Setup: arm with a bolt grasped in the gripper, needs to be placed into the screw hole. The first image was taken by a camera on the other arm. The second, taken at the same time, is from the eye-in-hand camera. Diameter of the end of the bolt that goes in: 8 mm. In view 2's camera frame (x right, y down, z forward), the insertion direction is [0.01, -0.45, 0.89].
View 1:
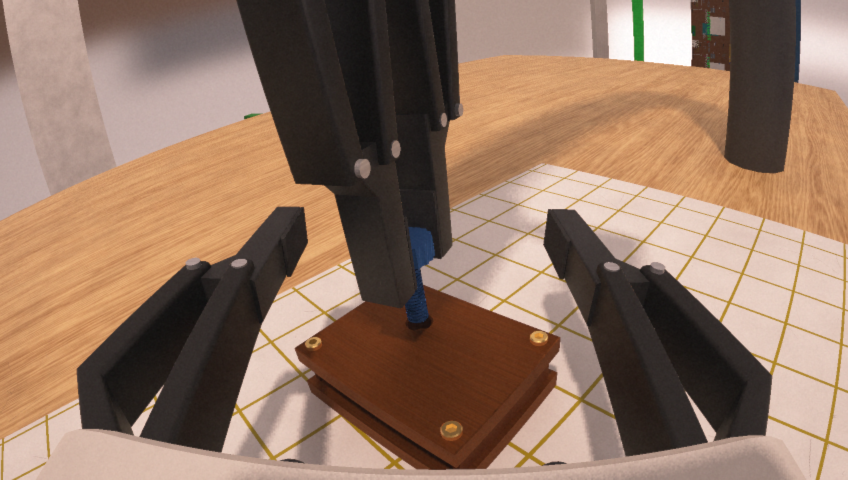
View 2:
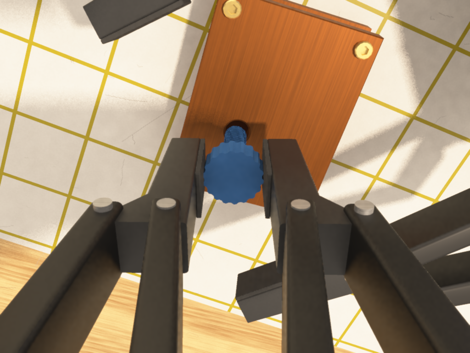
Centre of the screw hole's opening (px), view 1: x=419, y=321
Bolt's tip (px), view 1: x=418, y=317
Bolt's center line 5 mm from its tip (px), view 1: x=416, y=306
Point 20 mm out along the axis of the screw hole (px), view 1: x=412, y=275
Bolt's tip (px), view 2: x=235, y=135
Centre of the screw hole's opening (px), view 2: x=237, y=132
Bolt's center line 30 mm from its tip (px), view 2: x=233, y=175
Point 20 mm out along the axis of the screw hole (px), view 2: x=237, y=154
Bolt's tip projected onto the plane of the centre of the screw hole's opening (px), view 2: x=235, y=133
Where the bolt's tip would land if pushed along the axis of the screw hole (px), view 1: x=418, y=320
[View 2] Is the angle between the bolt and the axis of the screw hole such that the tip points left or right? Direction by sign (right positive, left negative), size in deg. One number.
1
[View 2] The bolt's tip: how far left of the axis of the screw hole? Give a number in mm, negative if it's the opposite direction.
0.6
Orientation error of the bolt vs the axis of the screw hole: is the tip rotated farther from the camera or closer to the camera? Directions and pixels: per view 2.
Closer
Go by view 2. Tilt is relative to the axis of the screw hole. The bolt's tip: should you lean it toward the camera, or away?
away
